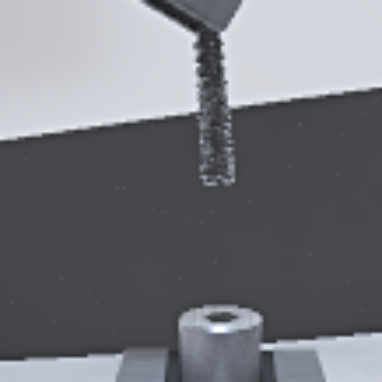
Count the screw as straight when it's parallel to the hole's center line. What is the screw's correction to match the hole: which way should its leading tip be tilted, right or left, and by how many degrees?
Left, 4 degrees
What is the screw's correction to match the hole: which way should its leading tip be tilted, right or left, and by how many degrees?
Left, 4 degrees
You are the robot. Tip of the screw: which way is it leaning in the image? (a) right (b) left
a
